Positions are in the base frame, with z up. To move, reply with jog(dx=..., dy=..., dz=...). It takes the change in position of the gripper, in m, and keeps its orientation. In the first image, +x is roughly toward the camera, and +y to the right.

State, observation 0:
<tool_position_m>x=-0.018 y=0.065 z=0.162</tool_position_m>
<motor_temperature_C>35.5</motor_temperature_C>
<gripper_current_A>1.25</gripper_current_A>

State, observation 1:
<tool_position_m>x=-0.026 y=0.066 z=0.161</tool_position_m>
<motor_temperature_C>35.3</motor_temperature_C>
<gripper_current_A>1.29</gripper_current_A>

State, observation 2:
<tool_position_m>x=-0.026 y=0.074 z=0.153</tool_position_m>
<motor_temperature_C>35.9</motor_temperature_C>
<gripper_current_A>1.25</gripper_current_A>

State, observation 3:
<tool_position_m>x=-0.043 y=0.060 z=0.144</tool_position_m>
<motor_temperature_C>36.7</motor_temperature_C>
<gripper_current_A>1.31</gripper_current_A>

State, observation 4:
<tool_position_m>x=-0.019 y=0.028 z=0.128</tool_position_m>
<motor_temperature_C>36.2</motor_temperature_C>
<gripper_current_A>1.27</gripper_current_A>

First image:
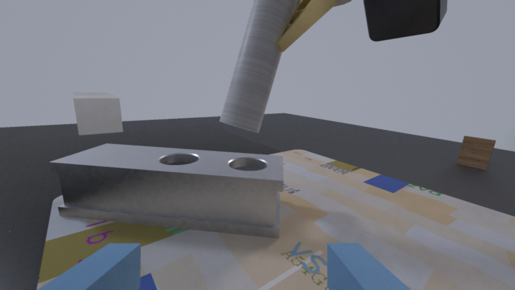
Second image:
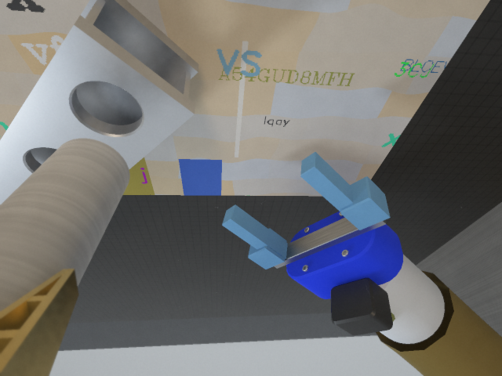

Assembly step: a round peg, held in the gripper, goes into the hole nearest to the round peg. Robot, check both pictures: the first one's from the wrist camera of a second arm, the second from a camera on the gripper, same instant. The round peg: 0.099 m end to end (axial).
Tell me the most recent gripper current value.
1.27 A

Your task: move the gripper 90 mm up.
jog(dx=0.000, dy=0.000, dz=0.090)
